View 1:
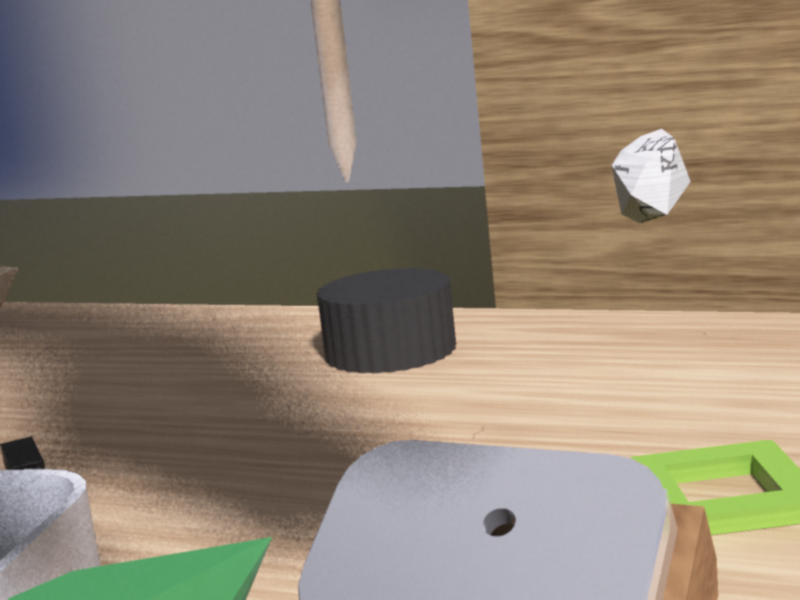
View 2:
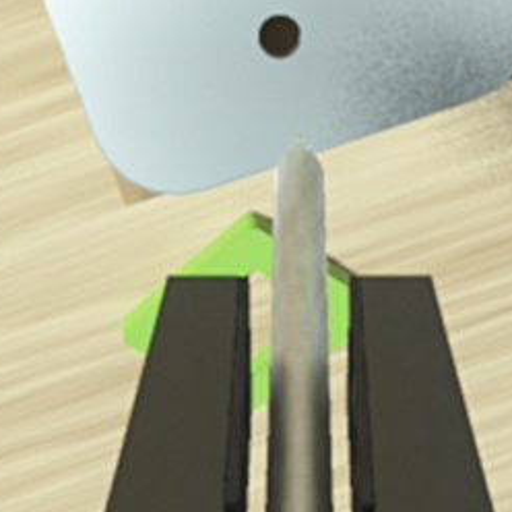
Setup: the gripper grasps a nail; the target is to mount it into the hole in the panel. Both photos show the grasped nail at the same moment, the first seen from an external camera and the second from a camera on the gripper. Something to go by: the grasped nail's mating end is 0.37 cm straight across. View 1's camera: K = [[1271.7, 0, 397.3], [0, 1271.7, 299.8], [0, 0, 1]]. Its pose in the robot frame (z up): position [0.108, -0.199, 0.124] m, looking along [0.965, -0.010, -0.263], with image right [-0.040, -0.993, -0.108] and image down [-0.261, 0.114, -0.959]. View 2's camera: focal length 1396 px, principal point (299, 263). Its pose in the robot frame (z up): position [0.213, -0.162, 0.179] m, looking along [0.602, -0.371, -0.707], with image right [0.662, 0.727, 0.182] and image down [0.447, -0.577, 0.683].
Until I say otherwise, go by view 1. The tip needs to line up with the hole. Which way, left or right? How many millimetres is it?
Right, 0.8 mm
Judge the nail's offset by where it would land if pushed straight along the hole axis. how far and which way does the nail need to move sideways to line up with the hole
0.8 mm right
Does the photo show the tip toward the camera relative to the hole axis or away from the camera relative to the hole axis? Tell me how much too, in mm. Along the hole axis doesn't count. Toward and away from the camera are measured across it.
Toward, 0.5 mm
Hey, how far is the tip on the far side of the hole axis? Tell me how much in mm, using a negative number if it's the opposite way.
-0.5
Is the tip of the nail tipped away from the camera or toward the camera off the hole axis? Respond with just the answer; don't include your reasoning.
Toward
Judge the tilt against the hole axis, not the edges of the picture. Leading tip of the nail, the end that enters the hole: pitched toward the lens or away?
Toward the lens
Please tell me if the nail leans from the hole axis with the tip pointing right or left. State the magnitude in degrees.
Left, 15.0°
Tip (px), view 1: (347, 181)
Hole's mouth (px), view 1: (499, 522)
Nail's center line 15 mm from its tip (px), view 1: (334, 73)
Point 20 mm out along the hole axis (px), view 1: (468, 450)
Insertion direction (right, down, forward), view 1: [0.30, 0.69, 0.65]
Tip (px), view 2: (299, 139)
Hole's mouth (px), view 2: (279, 36)
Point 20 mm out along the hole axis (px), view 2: (283, 55)
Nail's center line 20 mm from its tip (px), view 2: (299, 283)
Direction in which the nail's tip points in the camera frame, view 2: [0.00, -0.55, 0.84]
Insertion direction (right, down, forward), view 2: [-0.03, -0.27, 0.96]
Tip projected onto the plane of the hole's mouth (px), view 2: (279, 29)
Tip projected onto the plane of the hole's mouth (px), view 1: (496, 526)
